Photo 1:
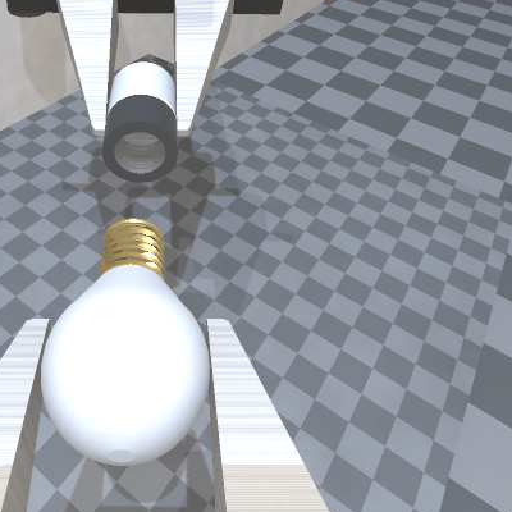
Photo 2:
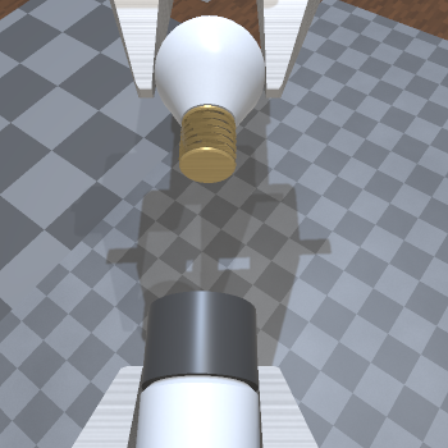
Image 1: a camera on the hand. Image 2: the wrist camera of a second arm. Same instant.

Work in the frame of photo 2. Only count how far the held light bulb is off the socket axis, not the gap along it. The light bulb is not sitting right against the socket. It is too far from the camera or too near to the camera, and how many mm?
Too near to the camera, by 2.1 mm.
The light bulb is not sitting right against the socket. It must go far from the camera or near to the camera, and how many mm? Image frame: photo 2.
Far from the camera, by 2.1 mm.
